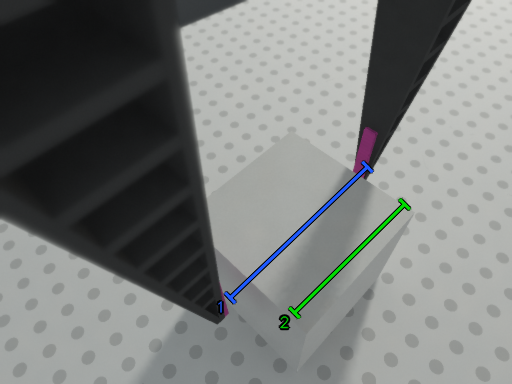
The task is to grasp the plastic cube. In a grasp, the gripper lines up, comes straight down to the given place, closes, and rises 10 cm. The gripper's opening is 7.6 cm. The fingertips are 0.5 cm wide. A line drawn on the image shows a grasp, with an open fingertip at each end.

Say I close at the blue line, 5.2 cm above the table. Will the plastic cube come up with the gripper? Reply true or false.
true
